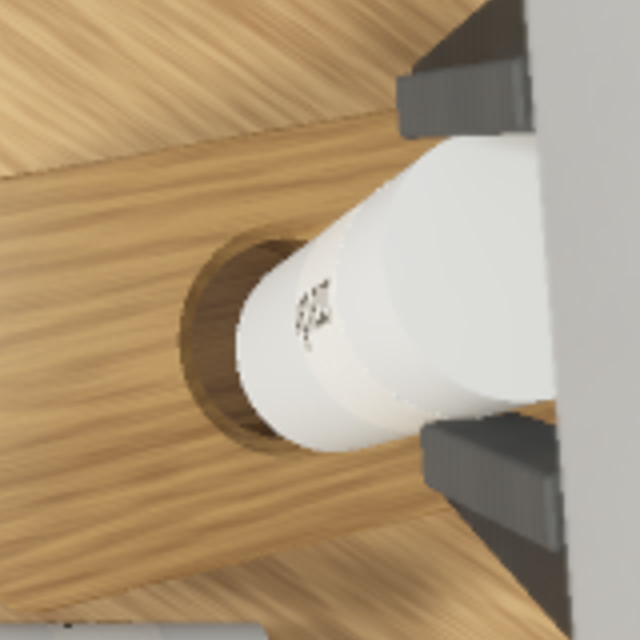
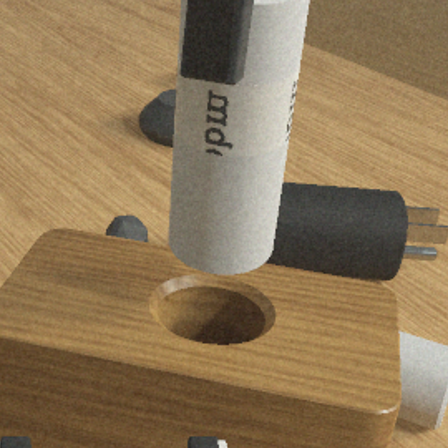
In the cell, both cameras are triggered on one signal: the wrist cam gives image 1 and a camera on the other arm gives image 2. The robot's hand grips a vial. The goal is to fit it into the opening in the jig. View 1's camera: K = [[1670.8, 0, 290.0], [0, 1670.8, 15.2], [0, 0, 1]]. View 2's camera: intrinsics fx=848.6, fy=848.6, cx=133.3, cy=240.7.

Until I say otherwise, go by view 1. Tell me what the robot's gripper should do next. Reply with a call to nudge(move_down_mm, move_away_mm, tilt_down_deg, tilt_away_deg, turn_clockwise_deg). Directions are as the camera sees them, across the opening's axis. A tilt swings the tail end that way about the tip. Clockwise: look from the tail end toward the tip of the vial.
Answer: nudge(-1.1, -0.4, 8, 2, 0)
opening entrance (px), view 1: [292, 338]
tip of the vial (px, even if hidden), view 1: [331, 350]
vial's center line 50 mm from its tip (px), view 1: [484, 275]
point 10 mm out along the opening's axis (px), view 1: [315, 339]
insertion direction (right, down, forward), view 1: [-0.26, 0.16, 0.95]
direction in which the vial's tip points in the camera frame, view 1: [-0.23, 0.31, 0.92]
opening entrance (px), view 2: [212, 307]
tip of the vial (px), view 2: [220, 245]
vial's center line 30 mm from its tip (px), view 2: [232, 120]
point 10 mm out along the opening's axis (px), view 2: [217, 268]
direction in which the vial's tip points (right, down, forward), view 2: [-0.02, 0.80, 0.60]
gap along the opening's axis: 15.0 mm
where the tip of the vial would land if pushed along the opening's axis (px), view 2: [212, 304]
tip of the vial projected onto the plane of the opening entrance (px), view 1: [295, 347]
